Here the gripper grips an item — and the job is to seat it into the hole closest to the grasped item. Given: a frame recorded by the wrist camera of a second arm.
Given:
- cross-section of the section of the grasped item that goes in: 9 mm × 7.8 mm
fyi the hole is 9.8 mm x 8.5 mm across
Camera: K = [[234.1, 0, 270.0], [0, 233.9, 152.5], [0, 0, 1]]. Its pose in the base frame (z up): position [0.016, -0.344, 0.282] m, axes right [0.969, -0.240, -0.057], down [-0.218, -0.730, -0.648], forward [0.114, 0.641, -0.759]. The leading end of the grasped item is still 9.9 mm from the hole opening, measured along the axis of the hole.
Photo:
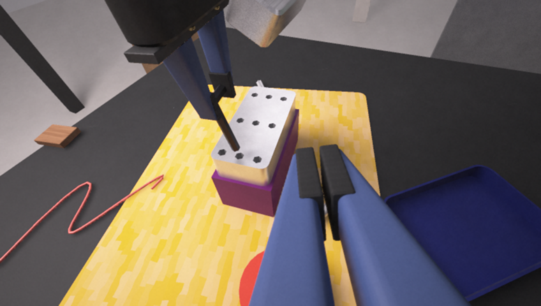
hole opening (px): (239, 155)
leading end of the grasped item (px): (236, 148)
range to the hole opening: 24.6 cm
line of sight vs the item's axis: 49°
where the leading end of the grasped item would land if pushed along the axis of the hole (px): (237, 155)
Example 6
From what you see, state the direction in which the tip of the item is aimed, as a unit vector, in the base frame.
[0.18, -0.08, -0.98]
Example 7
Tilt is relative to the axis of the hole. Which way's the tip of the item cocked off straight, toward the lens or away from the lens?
Toward
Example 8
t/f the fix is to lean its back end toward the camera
true
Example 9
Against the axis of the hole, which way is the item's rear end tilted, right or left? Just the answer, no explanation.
left
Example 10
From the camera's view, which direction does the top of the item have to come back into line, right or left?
Right
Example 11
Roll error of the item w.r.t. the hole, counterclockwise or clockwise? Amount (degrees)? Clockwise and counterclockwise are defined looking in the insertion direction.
Unclear from this view: somewhere between 21° clockwise and 16° counterclockwise. I'd look again from closer, or from another side.
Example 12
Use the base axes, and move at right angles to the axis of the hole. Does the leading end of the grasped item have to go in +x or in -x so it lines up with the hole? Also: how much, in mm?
1.3 mm +x
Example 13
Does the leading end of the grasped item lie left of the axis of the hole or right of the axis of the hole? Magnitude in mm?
1.3 mm left
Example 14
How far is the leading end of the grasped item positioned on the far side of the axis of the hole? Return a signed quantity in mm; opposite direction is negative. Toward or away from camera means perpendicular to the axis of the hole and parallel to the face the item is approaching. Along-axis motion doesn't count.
1.5
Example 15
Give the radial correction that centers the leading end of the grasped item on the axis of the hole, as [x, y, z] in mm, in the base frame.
[1.3, -1.5, 0.0]
